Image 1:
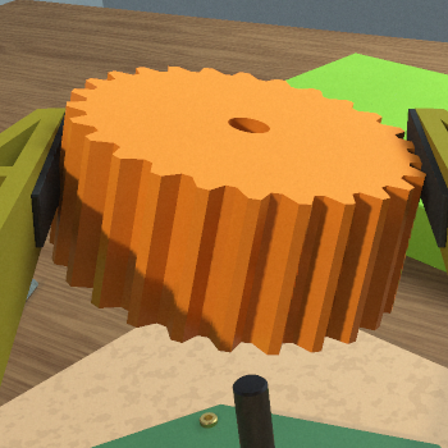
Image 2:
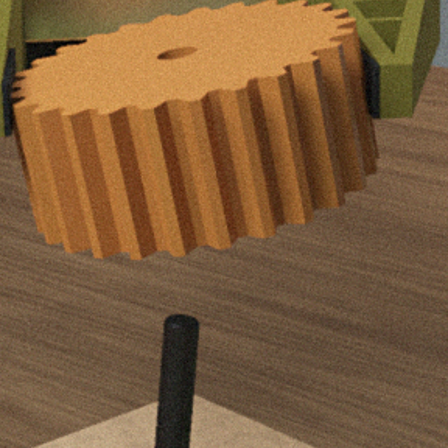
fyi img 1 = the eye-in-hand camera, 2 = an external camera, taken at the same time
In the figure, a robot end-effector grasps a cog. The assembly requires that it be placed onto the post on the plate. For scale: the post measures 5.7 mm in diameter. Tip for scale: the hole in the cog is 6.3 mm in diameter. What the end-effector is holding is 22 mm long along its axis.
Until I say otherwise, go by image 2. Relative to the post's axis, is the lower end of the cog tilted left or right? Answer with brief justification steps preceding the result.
Lower end at (205, 187)
20 mm back along its center line: (179, 64)
If it were straight, that would be at (215, 60)
The difference has a component of 35.7 px left
At about 6.67 px/mm, that's 35.7 / 6.67 = 5.4 mm
Its back end leans asin(5.4 / 20) = 16° that way, so its lower end points right
Answer: right
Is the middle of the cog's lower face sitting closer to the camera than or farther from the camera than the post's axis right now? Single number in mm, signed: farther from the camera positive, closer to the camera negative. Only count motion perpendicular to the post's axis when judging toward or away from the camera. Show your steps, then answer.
Image 2: lower end at (205, 187), post at (182, 319)
Image 1: lower end at (224, 256), post at (250, 383)
Let g be the gap along the axis, d the offset away from image 2's camera, and s the offset to the right in image 2
s ≈ 1.9 mm
In image 2 it looks 20.6 mm out along the axis: 0.93 g + 0.36 d = 20.6
In image 1 it looks 19.2 mm out along the axis: 0.81 g - 0.58 d + 0.1 s = 19.2
Solving: g = 22.6 mm, d = -1.2 mm
Answer: -1.2
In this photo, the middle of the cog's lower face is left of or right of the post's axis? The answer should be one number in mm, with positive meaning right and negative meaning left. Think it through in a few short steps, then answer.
Lower end at (205, 187), post at (182, 319)
Gap along the axis ≈ 22.5 mm
Pushed straight on, it lands at (193, 323)
Its miss has a component of 11.9 px right
Scale that way ≈ 6.35 px/mm
Offset = 11.9 / 6.35 = 1.9 mm
Answer: 1.9
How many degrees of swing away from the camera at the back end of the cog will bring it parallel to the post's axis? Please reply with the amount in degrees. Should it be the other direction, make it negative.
4
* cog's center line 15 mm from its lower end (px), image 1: (241, 167)
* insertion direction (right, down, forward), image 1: [0.10, 0.93, 0.36]
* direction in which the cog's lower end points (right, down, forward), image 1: [-0.17, 0.93, 0.32]
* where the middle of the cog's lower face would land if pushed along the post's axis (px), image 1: (239, 378)
